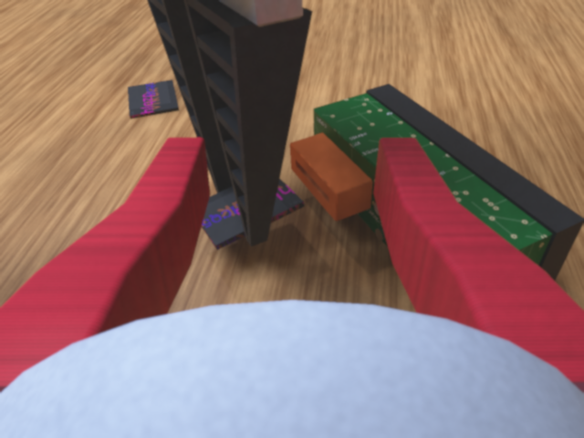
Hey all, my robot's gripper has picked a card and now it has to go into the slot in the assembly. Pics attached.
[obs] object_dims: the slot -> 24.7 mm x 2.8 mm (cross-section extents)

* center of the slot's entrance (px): (311, 180)
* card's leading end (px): (286, 186)
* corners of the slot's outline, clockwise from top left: (295, 159), (328, 197), (328, 203), (295, 165)
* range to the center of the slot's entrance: 16.9 cm
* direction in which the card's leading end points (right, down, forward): [0.85, -0.43, 0.30]
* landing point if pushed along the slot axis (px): (311, 178)
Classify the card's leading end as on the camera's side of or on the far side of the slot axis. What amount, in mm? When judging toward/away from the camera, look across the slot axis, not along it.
camera's side, 0.7 mm
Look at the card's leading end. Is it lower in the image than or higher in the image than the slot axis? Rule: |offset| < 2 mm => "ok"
ok
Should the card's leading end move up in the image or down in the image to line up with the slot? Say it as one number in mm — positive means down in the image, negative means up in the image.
+0.9
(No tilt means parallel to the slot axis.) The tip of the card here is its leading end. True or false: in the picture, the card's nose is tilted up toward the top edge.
True
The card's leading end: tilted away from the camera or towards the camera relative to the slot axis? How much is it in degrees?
towards, 1°
